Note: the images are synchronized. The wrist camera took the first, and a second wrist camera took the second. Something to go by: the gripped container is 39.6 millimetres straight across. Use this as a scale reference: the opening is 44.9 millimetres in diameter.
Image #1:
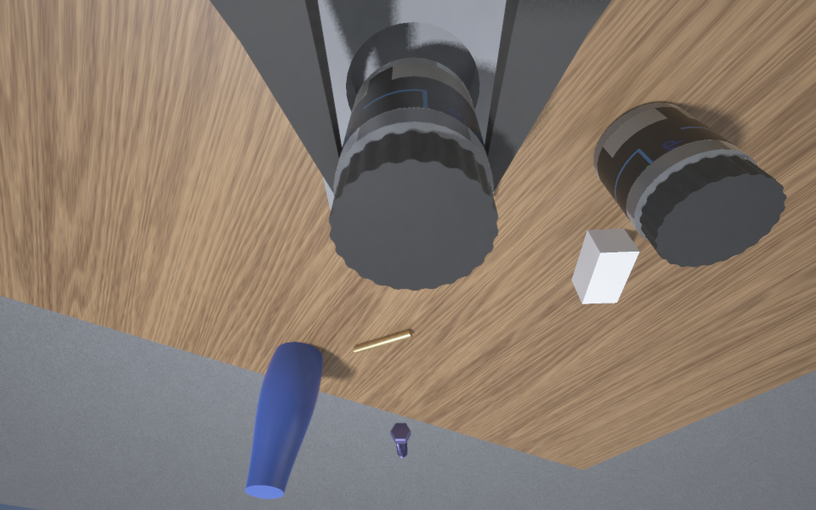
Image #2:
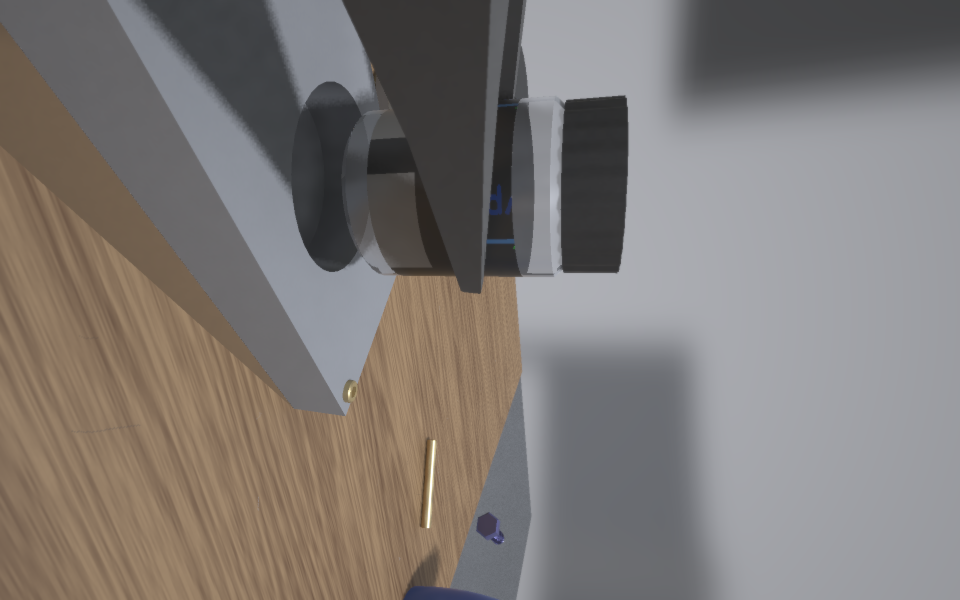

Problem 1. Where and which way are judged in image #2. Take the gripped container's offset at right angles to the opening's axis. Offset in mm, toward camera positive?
-2 mm
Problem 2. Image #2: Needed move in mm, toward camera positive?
2 mm
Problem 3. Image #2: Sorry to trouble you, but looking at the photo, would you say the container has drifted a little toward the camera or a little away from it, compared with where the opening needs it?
away
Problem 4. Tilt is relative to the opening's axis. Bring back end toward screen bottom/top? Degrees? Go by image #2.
Toward screen bottom, 6°
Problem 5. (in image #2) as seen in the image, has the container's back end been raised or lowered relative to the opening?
it's been raised.
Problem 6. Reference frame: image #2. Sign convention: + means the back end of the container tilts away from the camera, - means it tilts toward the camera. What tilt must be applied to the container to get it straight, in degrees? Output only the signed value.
+6
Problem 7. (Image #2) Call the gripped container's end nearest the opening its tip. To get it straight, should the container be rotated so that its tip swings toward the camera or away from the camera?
Toward the camera
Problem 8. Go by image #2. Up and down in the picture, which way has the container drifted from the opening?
Down
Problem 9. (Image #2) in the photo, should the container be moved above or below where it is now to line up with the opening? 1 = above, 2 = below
1
